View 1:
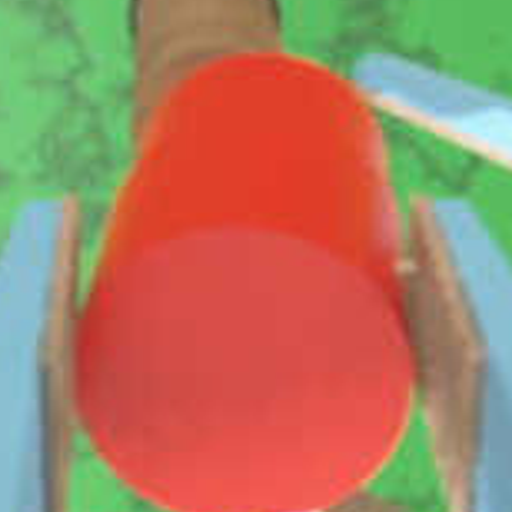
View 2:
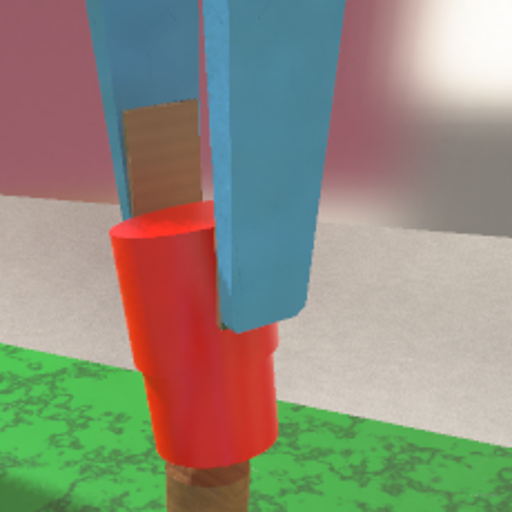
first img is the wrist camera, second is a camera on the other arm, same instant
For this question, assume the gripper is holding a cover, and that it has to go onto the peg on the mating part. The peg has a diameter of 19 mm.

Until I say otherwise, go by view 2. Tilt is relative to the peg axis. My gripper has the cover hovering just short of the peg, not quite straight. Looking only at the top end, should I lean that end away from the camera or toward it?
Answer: Toward the camera.
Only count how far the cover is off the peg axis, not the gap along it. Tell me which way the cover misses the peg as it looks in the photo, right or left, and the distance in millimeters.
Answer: Right, 2 millimeters
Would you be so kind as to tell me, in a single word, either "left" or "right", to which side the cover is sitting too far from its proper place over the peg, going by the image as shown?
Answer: right
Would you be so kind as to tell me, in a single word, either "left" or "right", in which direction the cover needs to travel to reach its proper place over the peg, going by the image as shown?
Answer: left
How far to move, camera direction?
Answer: 4 mm away from the camera.
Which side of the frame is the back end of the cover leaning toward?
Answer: Left
